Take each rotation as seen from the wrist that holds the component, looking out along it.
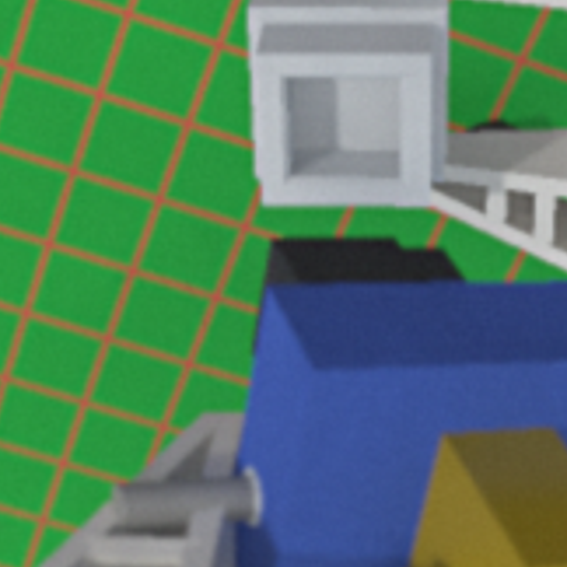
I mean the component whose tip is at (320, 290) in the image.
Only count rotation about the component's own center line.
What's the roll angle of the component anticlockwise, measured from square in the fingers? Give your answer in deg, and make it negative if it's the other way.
-12
